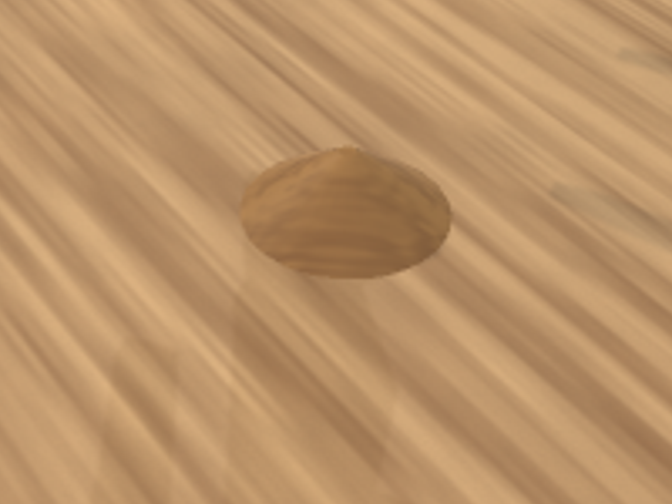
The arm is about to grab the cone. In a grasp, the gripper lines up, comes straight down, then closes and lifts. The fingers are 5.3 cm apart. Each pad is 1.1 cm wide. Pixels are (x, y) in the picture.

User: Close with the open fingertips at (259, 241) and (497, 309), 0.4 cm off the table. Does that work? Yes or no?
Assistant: No
